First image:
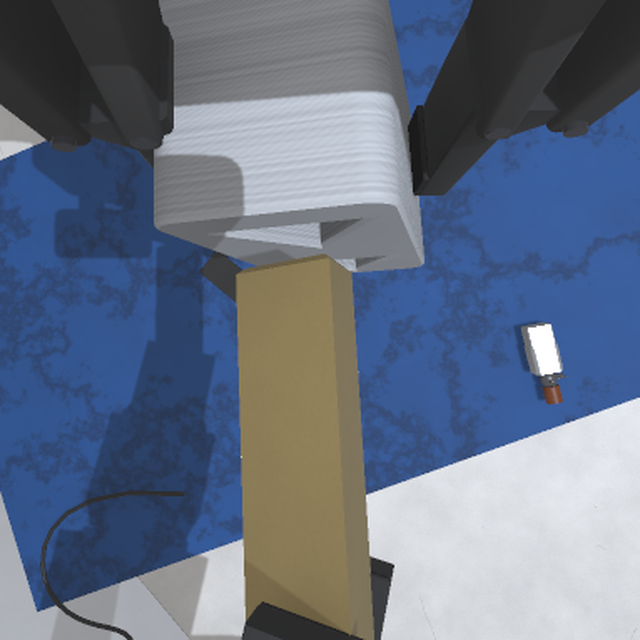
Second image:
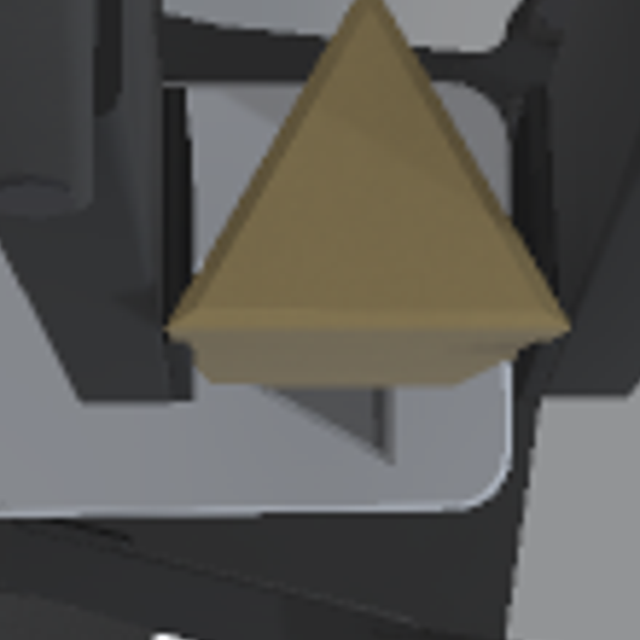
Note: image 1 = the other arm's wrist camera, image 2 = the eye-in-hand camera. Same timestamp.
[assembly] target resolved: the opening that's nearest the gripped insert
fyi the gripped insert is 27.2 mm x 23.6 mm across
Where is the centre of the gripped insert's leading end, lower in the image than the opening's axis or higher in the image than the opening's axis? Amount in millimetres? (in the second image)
1 mm lower
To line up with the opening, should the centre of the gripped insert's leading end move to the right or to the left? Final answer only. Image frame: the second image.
Left
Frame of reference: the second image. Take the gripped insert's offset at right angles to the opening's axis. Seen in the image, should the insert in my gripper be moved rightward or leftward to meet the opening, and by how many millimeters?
Leftward, 3 mm
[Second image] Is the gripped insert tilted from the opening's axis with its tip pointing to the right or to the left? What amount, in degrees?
0°
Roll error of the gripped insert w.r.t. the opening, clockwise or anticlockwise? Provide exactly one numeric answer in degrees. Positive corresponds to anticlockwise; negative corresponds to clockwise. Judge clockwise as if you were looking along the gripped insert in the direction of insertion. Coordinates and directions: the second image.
29
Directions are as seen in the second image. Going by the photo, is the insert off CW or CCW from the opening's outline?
It's off 29° CCW.
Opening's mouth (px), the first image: (301, 234)
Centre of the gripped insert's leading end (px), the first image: (305, 263)
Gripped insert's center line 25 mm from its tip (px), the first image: (311, 383)
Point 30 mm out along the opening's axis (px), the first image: (308, 372)
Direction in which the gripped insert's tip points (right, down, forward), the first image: [-0.05, -0.98, 0.18]
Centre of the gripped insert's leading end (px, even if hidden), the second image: (333, 315)
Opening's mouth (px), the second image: (301, 309)
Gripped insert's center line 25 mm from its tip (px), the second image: (339, 296)
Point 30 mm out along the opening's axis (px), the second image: (305, 285)
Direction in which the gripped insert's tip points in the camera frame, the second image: [-0.03, -0.03, 1.00]
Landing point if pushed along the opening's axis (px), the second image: (331, 320)
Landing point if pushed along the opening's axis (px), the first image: (303, 231)
